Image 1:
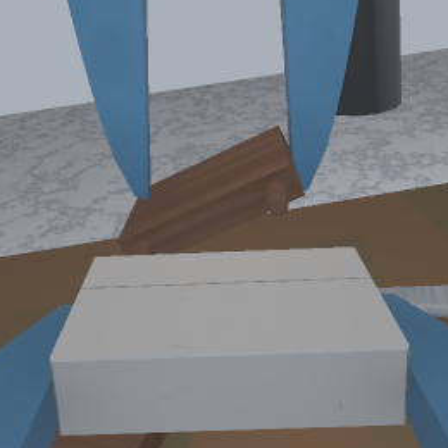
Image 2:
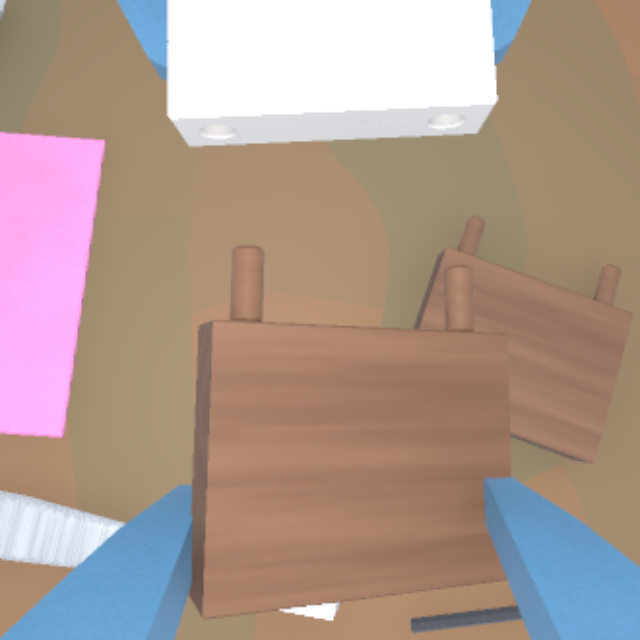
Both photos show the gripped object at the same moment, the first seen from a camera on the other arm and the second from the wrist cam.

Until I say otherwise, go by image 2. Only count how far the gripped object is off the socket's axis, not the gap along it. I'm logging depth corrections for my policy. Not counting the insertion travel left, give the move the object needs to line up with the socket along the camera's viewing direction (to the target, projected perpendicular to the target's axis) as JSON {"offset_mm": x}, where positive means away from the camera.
{"offset_mm": -0.7}
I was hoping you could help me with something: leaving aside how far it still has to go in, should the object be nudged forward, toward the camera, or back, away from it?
forward
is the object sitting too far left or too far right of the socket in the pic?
too far right
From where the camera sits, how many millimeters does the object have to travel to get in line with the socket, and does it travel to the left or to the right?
4.3 mm, to the left
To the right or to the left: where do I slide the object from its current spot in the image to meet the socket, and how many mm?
To the left, 4.3 mm
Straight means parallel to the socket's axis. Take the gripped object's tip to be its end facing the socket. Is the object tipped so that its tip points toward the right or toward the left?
Its tip points toward the right.
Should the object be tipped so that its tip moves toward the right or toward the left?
Its tip should move toward the left.
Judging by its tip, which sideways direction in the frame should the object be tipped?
Left
